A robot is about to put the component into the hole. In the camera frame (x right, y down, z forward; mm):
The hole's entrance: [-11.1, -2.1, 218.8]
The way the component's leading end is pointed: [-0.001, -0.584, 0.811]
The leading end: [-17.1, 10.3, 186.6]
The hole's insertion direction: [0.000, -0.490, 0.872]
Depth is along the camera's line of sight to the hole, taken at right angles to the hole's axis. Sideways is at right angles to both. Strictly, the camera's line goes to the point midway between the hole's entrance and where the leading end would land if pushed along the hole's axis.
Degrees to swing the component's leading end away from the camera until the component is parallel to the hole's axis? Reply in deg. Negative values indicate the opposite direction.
6.4

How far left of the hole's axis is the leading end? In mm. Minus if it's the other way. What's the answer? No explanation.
7

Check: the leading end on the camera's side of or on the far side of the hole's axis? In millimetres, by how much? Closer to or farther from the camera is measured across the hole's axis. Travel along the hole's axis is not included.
4 mm to the camera's side

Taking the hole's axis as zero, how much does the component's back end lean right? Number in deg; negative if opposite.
1.0
